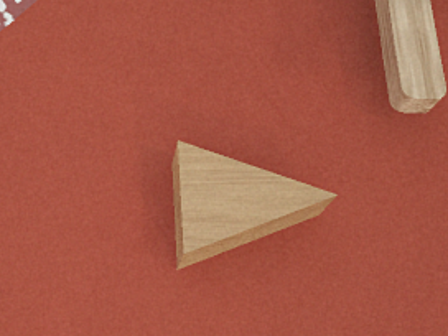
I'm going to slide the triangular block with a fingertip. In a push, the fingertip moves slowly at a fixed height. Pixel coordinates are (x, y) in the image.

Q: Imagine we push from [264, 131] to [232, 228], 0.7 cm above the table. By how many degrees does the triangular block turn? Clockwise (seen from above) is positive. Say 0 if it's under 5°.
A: 37
